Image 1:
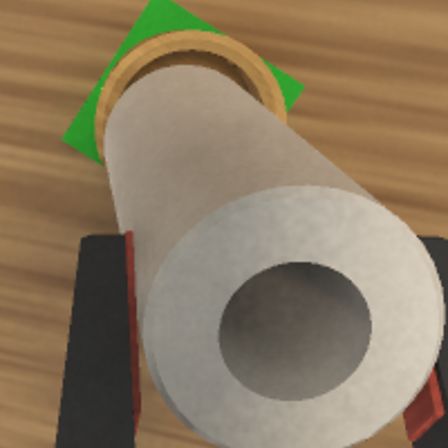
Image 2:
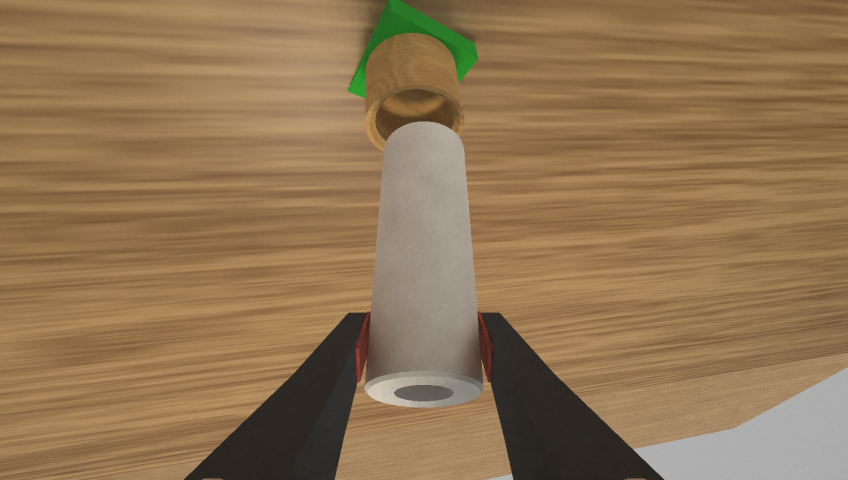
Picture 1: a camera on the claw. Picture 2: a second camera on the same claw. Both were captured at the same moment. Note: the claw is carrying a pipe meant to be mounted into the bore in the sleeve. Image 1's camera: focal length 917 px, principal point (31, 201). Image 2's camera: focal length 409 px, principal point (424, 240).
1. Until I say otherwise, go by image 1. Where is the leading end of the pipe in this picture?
(182, 143)

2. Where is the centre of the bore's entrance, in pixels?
(189, 126)

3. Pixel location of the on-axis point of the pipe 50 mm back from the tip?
(234, 231)

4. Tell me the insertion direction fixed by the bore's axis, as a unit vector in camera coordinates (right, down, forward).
[0.10, -0.19, 0.98]

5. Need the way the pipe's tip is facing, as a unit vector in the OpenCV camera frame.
[0.03, -0.28, 0.96]

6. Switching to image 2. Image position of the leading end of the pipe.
(424, 153)

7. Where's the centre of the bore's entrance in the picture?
(415, 125)

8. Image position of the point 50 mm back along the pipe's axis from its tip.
(424, 279)

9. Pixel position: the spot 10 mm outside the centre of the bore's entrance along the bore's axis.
(416, 146)

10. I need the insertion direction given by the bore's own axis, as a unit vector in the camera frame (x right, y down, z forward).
[-0.07, -0.86, 0.50]

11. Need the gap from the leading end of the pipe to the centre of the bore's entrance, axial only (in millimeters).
15 mm

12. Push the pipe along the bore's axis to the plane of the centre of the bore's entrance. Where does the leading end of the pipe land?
(421, 122)

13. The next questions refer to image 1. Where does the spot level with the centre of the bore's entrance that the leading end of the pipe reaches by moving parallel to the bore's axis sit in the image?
(177, 133)

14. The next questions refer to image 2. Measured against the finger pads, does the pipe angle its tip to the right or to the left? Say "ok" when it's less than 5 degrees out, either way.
ok

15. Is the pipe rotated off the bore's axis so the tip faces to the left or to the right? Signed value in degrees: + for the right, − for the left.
4

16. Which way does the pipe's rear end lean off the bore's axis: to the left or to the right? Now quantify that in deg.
Left, 4 degrees

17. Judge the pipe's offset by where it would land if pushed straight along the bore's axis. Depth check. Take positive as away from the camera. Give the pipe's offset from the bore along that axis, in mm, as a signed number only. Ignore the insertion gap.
-1

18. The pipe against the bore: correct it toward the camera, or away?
away

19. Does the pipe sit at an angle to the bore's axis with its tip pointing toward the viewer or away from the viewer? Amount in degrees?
Away, 6 degrees

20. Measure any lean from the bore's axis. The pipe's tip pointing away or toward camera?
away
